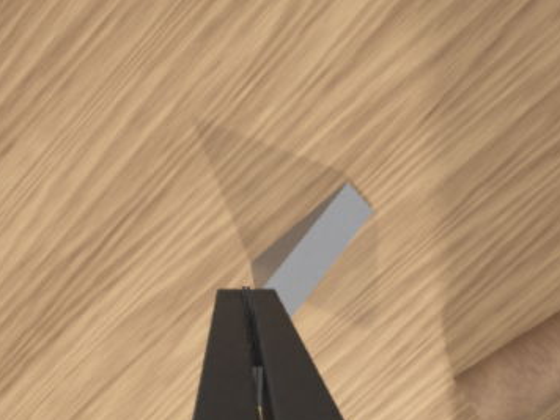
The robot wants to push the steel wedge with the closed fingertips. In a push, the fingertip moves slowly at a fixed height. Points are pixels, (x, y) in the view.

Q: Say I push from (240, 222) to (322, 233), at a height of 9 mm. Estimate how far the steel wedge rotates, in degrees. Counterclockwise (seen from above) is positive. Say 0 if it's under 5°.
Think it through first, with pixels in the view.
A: In the view, it goes mostly right.
The center of mass is at (300, 257). Projected to the push's height, it's at (298, 253).
The push's line passes above the center of mass.
Pushing right, above the center of mass, turns it clockwise.
Answer: -30
